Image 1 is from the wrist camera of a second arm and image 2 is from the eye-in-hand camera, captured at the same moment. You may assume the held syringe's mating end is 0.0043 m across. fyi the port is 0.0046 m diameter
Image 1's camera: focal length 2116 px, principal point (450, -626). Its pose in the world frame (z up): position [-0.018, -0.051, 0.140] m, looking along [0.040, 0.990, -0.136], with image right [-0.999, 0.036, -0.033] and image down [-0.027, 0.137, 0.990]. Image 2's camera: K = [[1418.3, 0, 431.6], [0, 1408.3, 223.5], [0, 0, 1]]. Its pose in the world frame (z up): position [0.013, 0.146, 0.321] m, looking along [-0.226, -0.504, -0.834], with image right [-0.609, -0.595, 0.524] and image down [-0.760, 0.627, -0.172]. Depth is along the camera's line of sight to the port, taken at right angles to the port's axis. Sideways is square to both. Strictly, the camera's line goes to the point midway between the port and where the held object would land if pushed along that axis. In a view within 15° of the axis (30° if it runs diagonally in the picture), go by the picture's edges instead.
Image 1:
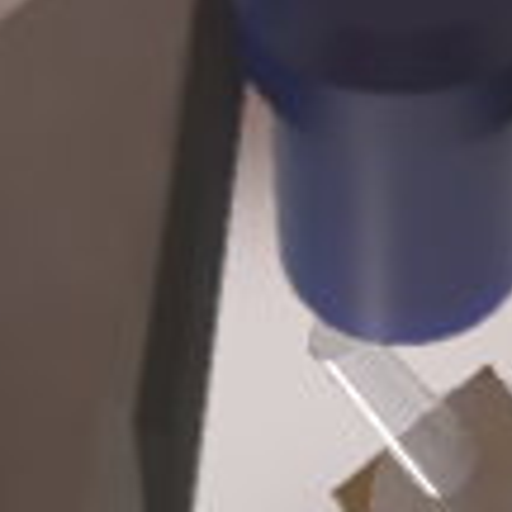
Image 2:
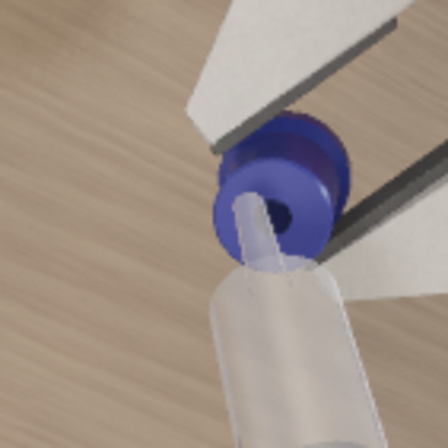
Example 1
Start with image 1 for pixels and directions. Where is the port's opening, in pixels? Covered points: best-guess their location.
(404, 234)
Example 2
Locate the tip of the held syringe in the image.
(334, 332)
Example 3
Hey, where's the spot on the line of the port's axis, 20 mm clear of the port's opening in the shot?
(407, 443)
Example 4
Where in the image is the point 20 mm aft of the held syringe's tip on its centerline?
(482, 503)
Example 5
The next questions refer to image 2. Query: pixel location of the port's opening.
(272, 217)
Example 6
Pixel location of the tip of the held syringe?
(248, 204)
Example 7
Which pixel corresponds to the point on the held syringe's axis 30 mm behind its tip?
(295, 388)
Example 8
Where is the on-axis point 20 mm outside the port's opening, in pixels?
(255, 268)
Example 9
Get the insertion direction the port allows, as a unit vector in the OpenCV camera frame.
[-0.02, -0.27, 0.96]
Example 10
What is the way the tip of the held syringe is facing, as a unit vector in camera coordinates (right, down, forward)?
[-0.25, -0.60, 0.76]
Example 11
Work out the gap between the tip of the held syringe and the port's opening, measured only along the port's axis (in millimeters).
8 mm
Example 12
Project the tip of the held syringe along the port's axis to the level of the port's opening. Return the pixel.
(255, 187)
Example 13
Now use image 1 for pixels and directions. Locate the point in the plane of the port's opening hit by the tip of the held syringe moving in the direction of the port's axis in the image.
(330, 243)
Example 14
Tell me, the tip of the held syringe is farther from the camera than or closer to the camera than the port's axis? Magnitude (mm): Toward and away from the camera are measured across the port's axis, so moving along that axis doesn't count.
0 mm
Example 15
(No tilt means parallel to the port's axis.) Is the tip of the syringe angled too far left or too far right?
Too far left
